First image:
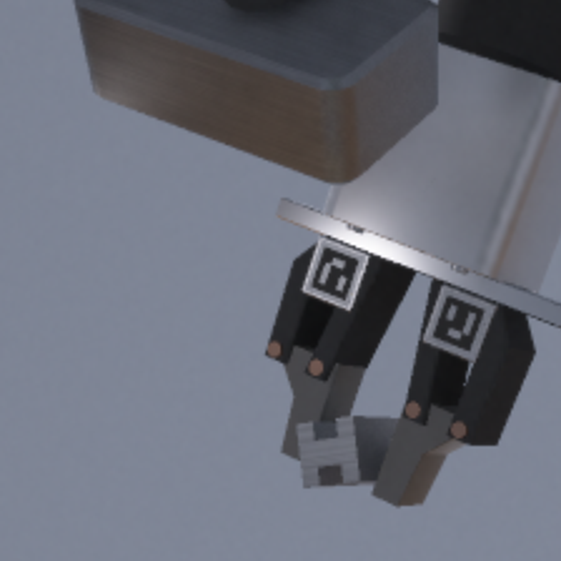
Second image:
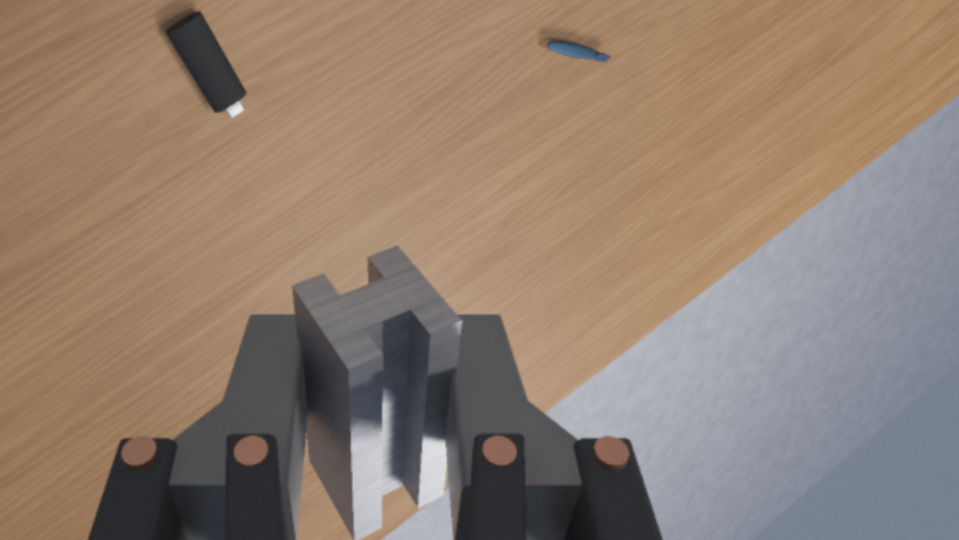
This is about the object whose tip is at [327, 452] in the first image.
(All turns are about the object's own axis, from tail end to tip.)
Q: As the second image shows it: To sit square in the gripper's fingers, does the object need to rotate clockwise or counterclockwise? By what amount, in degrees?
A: 29 deg clockwise
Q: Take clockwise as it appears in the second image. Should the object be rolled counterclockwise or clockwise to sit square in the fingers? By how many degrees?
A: 29 deg clockwise
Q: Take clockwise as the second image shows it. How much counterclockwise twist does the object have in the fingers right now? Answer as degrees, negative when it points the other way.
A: 29
